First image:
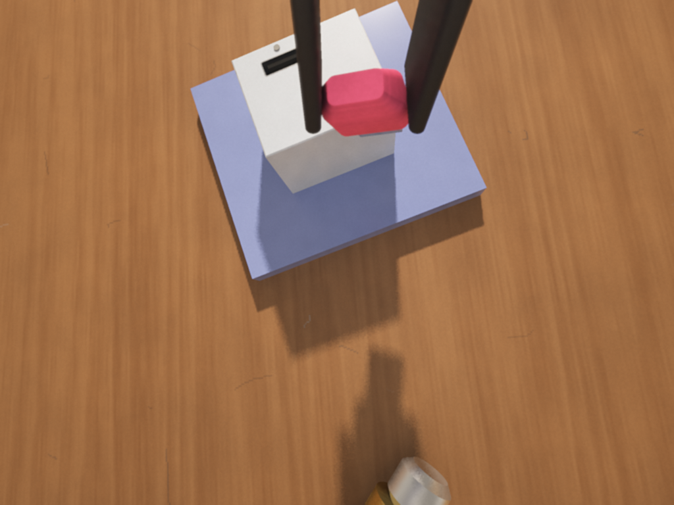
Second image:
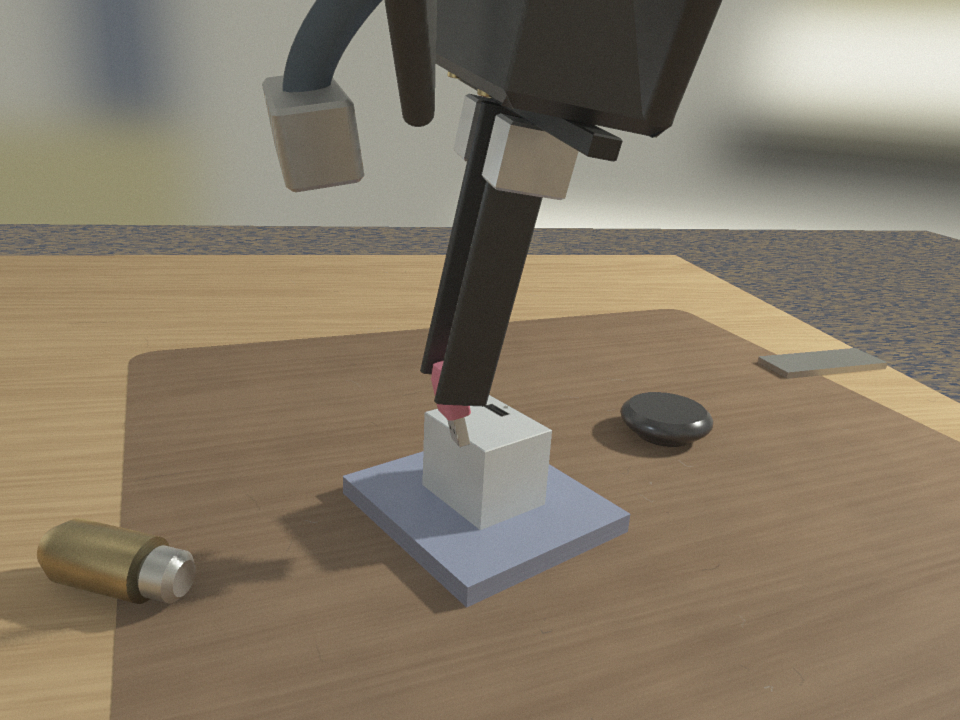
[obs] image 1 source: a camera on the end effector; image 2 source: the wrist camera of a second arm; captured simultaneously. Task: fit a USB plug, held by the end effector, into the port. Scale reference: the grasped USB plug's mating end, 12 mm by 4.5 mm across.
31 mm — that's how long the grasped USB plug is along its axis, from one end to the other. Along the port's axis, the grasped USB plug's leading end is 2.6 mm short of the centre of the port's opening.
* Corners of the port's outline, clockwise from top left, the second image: (483, 406), (491, 403), (510, 414), (501, 416)
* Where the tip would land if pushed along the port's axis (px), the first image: (380, 131)
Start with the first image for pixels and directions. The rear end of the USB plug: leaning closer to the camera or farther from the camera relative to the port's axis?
Closer
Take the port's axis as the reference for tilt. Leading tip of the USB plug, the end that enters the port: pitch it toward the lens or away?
Toward the lens
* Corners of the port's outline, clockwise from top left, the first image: (261, 63), (298, 47), (303, 60), (266, 76)
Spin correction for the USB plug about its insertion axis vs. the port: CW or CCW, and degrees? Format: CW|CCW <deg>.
CCW 20
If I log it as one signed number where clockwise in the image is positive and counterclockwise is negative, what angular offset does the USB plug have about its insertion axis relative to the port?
20°
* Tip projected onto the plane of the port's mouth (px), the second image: (460, 447)
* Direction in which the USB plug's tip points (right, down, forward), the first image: [0.29, -0.05, 0.96]
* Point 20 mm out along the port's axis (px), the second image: (499, 366)
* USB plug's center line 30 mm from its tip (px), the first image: (355, 88)
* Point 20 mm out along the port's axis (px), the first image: (262, 11)
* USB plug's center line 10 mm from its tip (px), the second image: (455, 417)
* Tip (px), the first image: (380, 126)
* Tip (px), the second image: (460, 441)
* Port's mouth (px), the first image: (282, 61)
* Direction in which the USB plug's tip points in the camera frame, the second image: [0.20, 0.95, 0.25]
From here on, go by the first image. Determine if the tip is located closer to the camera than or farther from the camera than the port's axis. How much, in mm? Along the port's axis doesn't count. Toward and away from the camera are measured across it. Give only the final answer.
Closer, 30.3 mm
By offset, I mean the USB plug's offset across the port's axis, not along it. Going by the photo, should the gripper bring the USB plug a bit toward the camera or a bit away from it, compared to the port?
A bit away from the camera, 30.3 mm.
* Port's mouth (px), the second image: (496, 410)
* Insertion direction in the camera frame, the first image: [0.12, 0.16, 0.98]
